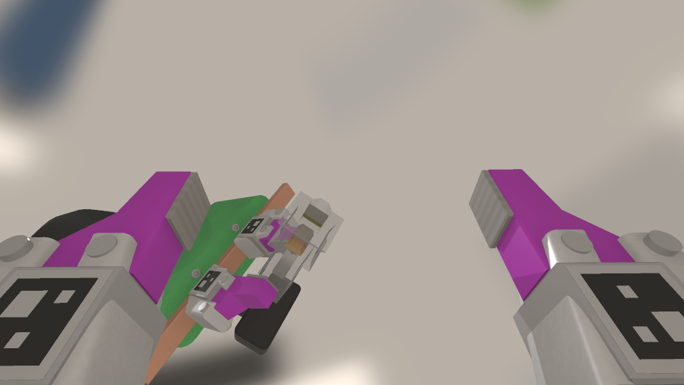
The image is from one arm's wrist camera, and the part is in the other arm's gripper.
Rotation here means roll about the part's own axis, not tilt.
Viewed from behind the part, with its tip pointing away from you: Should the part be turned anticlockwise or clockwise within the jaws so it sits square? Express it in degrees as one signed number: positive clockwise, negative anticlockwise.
+0.3
